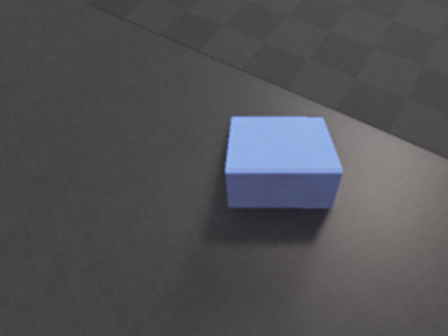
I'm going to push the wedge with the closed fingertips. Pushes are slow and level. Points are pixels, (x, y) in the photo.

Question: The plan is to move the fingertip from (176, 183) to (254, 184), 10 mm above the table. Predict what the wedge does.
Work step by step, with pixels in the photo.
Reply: In the photo, it goes mostly right.
The center of mass is at (280, 161).
The push's line passes below the center of mass.
Pushing right, below the center of mass, turns it counterclockwise.
Answer: It slides, and turns counterclockwise by about 20° (seen from above).
